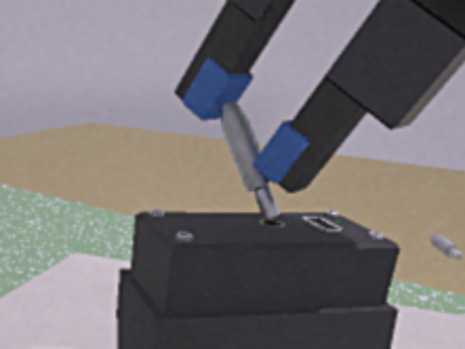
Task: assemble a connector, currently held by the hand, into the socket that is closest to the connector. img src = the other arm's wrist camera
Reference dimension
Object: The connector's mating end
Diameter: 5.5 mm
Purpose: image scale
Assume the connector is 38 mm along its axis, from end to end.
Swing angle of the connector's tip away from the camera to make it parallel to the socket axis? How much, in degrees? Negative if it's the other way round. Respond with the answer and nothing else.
+13

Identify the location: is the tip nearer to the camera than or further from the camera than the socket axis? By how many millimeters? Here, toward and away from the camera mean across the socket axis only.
Unclear from this view: probably between 10 mm nearer and 2 mm further. I'd look again from closer, or from another side.

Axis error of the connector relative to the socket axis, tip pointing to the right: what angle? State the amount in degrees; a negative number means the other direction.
+31

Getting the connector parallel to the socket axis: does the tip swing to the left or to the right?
Left

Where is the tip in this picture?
(273, 219)

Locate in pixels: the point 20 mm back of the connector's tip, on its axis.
(249, 160)

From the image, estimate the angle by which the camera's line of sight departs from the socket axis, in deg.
76

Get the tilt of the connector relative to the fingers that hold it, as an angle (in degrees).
62

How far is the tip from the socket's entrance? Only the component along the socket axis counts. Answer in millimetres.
1 mm

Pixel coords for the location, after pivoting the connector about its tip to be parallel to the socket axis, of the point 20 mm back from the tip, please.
(284, 155)
